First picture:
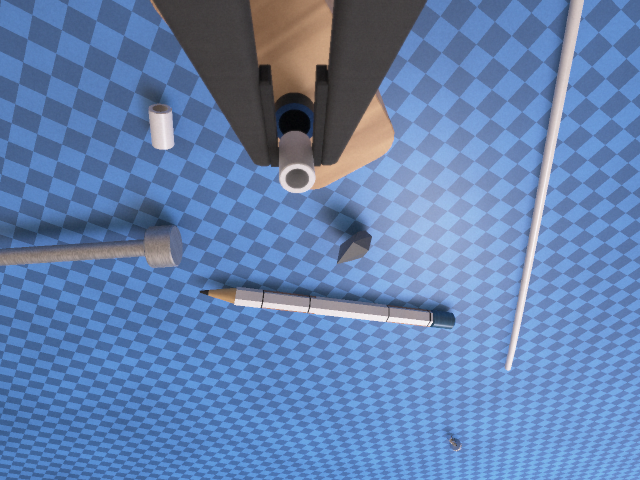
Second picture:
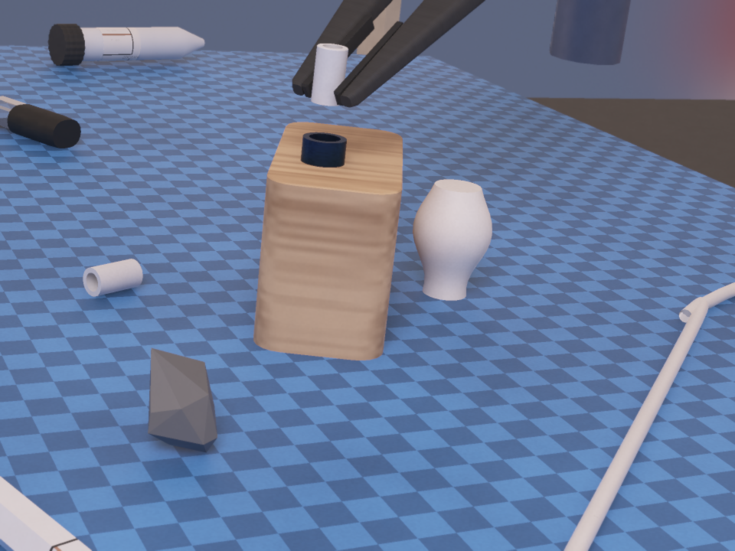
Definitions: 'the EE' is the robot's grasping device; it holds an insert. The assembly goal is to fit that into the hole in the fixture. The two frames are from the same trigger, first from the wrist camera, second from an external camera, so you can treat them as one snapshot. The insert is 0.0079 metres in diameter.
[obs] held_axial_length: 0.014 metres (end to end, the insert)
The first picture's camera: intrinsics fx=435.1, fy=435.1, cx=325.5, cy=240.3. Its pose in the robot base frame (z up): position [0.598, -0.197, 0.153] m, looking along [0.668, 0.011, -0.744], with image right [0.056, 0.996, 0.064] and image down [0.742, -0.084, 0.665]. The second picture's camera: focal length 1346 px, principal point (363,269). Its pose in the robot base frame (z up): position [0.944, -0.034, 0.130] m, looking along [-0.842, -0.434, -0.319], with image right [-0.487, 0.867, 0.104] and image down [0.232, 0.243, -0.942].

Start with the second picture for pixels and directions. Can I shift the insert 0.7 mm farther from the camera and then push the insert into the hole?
Yes. It's already straight, so go ahead.
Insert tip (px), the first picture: (295,145)
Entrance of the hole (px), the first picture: (294,124)
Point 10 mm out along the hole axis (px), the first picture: (295,144)
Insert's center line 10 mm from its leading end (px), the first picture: (296,168)
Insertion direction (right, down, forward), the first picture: [-0.06, -0.67, 0.74]
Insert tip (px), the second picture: (326,102)
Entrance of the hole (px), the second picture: (324,137)
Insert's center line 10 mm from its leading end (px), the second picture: (330,63)
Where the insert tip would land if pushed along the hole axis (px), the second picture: (323,138)
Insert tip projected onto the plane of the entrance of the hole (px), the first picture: (294,127)
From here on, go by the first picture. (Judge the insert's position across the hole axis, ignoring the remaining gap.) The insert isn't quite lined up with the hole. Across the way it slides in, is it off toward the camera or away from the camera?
away
